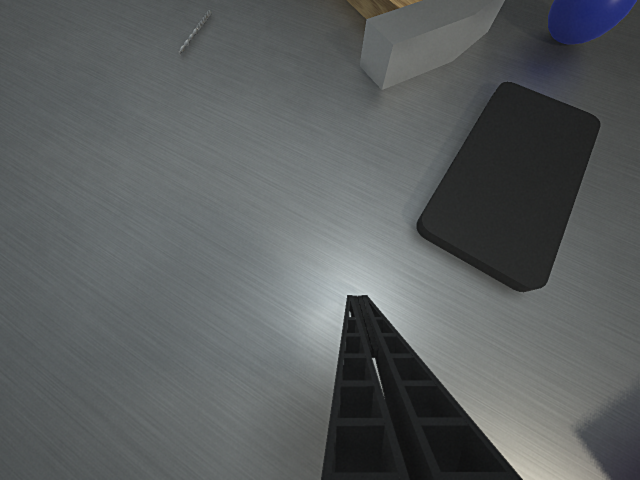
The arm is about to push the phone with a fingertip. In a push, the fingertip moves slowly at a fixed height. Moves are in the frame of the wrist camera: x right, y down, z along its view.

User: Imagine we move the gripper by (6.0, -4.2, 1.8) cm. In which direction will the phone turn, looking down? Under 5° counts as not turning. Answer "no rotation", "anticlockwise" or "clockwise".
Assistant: no rotation
